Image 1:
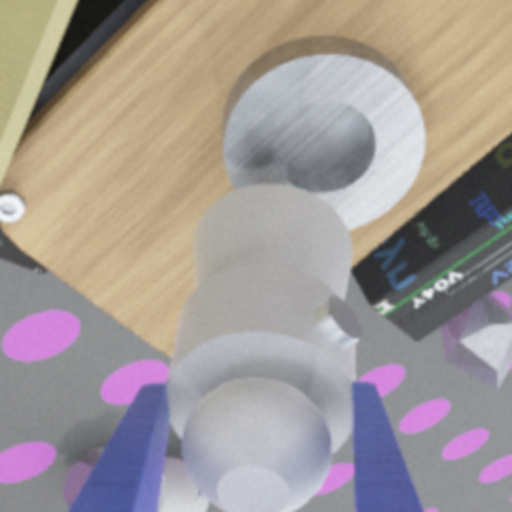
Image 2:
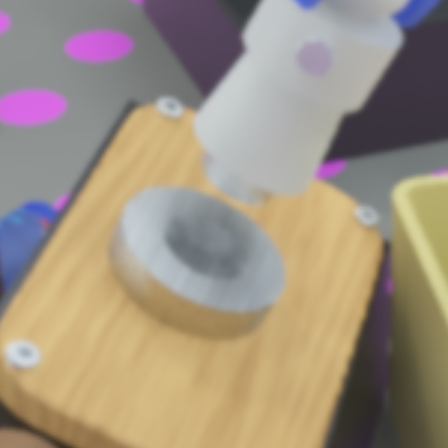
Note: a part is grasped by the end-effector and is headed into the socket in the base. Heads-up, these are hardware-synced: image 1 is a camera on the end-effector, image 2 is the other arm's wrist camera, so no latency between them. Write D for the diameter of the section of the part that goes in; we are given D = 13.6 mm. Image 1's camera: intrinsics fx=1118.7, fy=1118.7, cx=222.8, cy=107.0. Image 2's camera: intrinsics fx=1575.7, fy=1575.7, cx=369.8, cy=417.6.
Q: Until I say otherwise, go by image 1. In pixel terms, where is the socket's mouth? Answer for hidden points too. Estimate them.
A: (324, 147)
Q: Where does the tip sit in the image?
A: (274, 225)
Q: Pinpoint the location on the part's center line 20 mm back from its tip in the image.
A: (267, 317)
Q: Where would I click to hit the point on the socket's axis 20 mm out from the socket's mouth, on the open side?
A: (341, 220)
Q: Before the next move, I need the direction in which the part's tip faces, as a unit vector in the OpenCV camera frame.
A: [0.08, -0.48, 0.87]
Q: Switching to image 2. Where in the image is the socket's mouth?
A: (206, 247)
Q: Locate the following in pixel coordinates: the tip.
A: (235, 180)
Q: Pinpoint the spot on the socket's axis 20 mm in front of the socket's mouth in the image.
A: (256, 156)
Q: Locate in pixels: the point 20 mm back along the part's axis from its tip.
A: (293, 84)
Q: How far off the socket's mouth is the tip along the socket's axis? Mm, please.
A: 7 mm
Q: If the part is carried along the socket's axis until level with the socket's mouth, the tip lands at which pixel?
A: (219, 209)
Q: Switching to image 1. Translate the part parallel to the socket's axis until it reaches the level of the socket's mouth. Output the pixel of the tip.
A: (270, 201)
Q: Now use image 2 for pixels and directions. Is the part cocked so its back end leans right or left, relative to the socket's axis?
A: right
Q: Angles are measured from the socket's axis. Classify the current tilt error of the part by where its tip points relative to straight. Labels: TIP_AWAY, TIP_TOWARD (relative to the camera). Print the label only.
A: TIP_TOWARD
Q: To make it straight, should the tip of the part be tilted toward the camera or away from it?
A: The tip should be tilted 7° away from the camera.
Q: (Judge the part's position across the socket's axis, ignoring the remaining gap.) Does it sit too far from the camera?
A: Yes.
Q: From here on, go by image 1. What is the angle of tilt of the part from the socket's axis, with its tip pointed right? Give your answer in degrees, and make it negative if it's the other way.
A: 7
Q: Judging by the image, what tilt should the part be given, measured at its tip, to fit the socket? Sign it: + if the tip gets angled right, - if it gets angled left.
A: -7°
